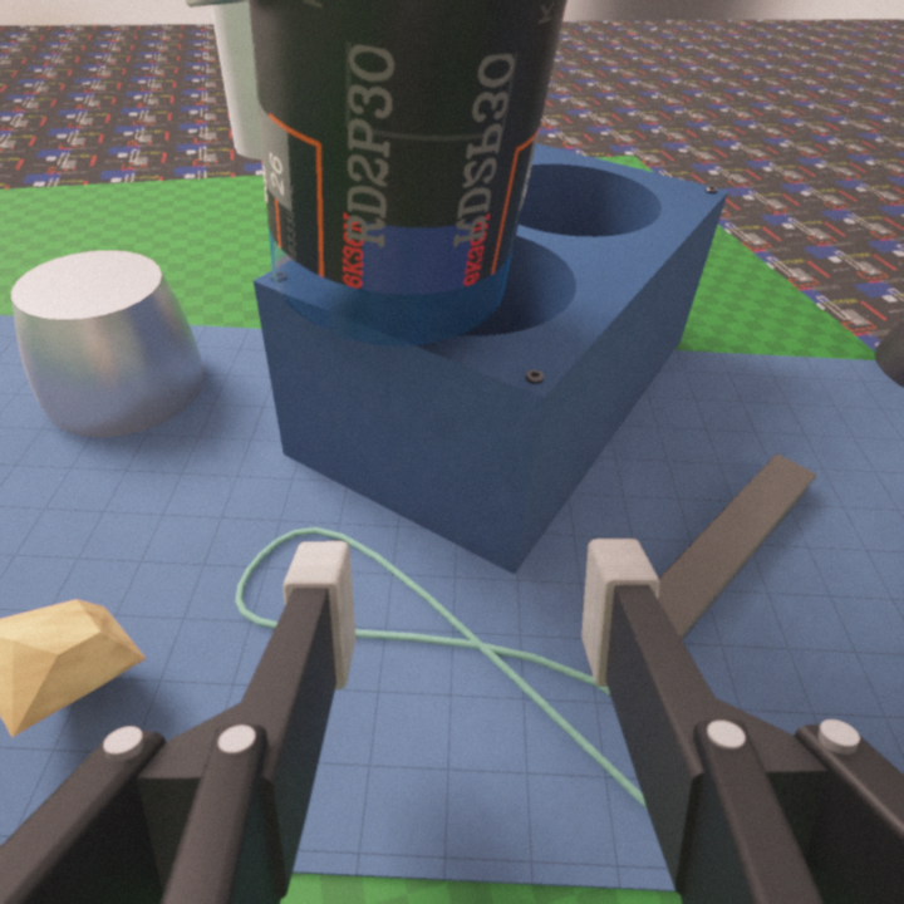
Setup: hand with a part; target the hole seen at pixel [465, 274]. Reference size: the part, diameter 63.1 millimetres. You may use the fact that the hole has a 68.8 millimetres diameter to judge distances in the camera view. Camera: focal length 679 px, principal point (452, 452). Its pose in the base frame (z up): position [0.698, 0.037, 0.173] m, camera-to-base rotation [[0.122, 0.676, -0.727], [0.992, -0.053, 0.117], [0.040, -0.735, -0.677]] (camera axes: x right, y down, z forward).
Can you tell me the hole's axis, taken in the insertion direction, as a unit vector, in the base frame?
[0.00, 0.00, -1.00]
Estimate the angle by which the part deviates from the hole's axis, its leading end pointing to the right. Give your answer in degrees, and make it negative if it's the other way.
-5
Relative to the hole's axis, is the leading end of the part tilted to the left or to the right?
left
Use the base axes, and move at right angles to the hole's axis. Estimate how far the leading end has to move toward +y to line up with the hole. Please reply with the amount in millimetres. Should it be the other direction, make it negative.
24
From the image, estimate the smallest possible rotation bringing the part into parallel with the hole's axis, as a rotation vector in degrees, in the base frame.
[4, -7, 0]
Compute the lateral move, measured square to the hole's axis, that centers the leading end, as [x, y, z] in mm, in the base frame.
[-18.9, 24.1, 0.0]
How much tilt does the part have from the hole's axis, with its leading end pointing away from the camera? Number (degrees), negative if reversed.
6
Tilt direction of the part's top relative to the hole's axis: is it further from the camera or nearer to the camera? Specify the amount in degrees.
6 deg nearer
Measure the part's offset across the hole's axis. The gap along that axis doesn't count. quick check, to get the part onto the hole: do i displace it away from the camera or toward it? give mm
away from the camera, 21 mm
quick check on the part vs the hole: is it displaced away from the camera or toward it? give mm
toward the camera, 21 mm
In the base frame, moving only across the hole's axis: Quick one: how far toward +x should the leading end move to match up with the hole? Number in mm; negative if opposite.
-19
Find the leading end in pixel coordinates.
(390, 275)
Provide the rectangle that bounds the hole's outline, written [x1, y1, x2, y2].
[354, 226, 576, 335]
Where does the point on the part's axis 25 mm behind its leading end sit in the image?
(395, 190)
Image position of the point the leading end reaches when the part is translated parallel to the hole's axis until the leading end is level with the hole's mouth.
(390, 308)
